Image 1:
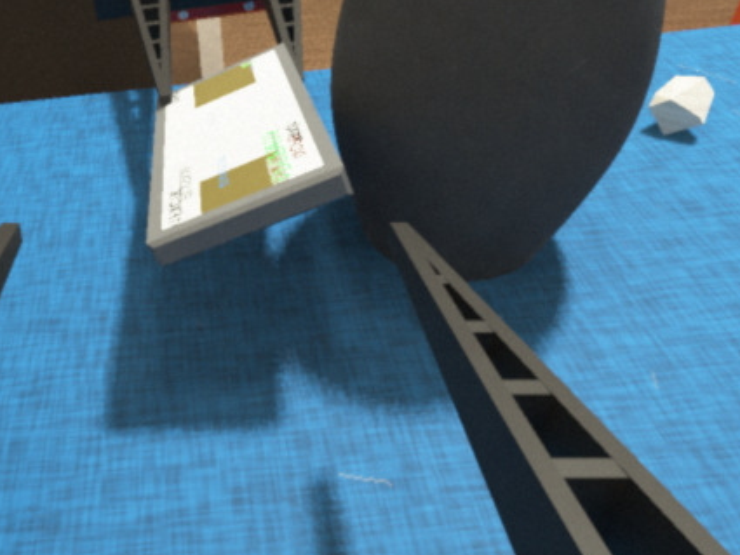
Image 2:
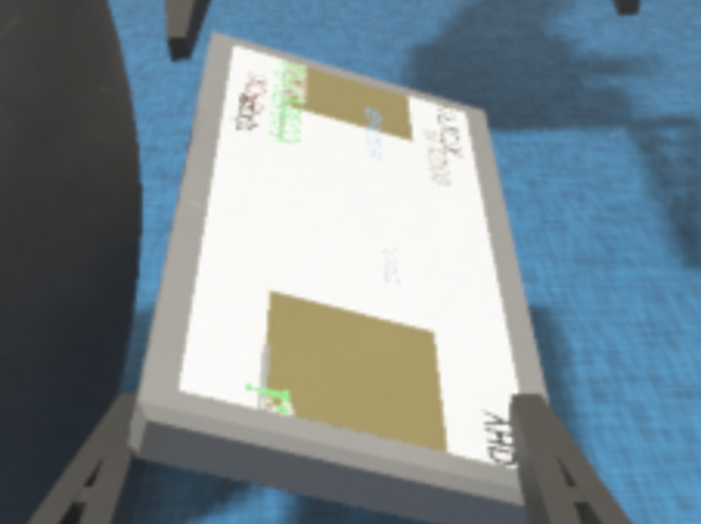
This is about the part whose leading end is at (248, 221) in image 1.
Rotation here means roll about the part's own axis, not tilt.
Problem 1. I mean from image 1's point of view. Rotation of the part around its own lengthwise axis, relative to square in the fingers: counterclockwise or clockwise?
Counterclockwise
